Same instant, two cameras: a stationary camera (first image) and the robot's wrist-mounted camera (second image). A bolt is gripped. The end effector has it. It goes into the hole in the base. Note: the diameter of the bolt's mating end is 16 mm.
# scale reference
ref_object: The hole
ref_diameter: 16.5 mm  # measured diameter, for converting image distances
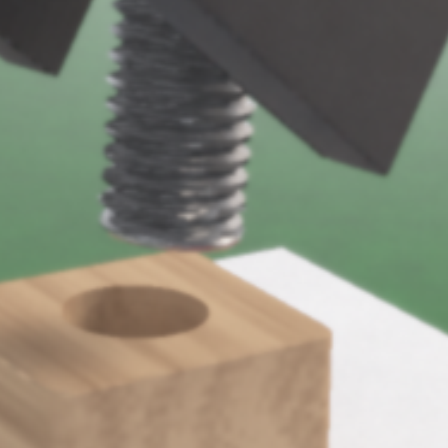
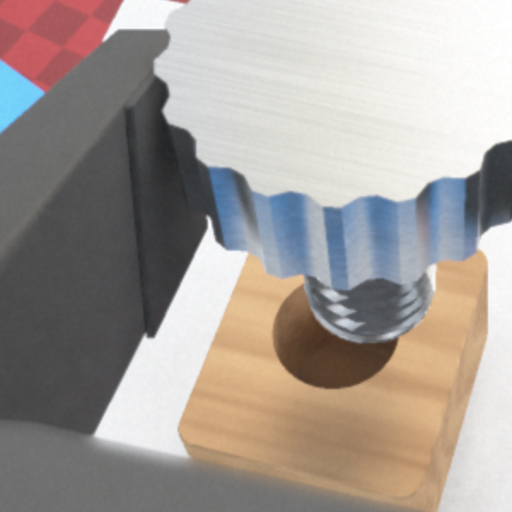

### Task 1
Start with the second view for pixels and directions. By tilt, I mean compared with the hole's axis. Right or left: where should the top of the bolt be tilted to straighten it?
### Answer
left
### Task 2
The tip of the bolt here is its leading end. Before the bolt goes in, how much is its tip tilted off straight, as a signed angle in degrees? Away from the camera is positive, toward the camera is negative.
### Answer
-5°
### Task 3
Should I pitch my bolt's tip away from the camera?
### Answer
Yes.
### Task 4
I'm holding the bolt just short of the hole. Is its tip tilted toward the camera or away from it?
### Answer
Toward the camera.
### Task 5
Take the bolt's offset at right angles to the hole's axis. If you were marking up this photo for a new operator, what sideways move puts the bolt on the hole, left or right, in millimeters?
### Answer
Left, 5.1 mm
